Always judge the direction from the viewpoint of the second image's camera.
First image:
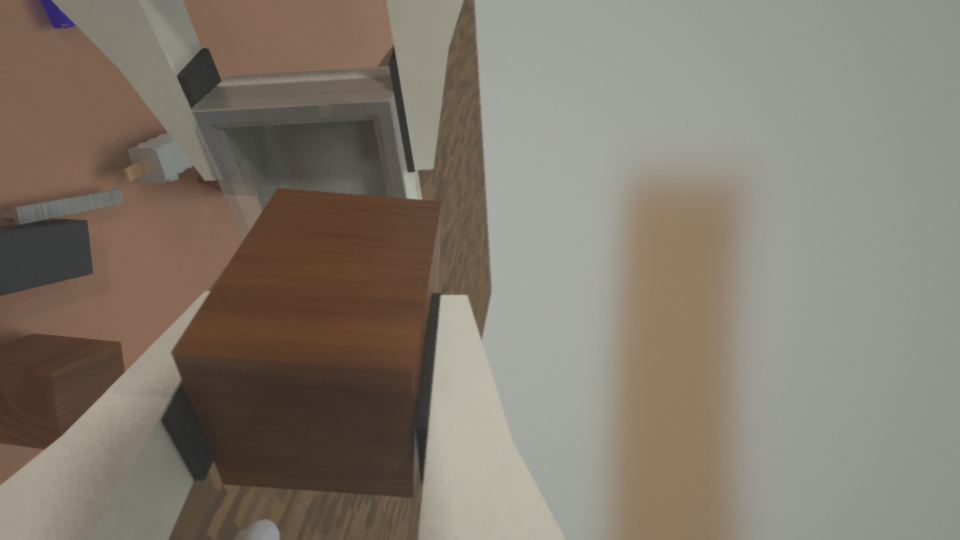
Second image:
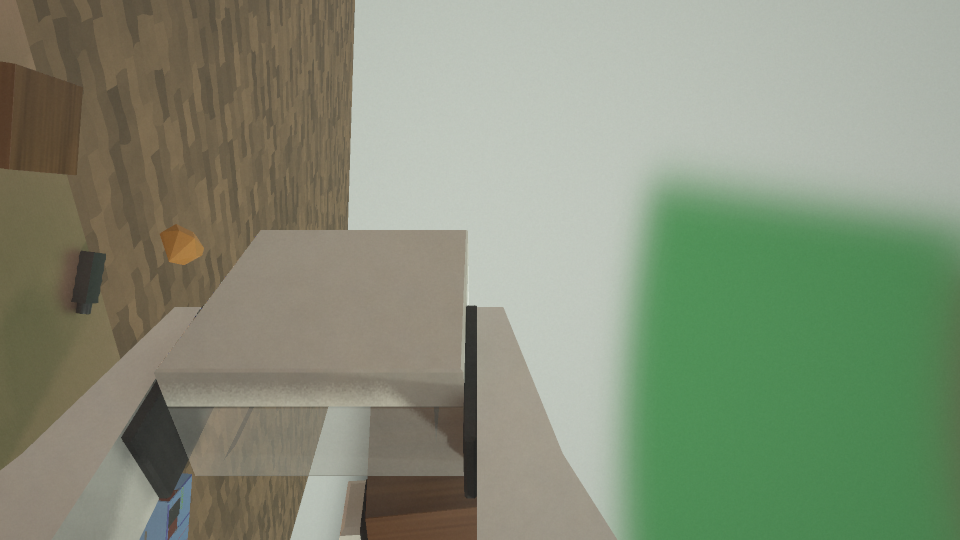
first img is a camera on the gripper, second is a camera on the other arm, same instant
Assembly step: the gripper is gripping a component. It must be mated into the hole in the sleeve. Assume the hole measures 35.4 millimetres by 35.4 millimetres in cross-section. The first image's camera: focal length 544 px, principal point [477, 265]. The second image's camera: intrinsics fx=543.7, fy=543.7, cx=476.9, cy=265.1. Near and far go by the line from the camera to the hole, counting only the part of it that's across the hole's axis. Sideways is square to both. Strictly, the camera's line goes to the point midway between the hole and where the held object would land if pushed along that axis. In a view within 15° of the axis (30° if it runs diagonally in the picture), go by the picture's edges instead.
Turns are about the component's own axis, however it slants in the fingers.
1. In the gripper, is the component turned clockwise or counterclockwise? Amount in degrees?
Counterclockwise, 3°
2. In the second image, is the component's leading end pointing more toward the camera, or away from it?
Toward
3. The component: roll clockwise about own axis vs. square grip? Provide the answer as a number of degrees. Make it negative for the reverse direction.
-3
